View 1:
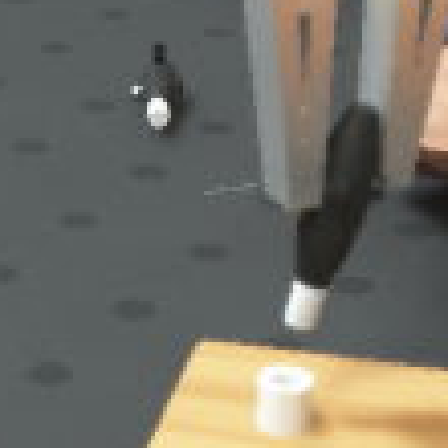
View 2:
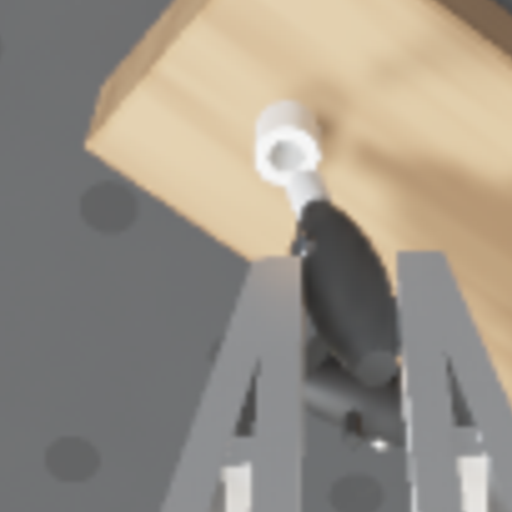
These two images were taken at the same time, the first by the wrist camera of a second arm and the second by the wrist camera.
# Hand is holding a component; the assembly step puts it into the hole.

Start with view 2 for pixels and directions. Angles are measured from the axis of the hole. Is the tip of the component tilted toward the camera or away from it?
toward
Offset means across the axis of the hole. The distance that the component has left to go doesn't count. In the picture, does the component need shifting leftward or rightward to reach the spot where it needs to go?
It needs shifting leftward.
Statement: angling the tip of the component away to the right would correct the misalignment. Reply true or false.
true
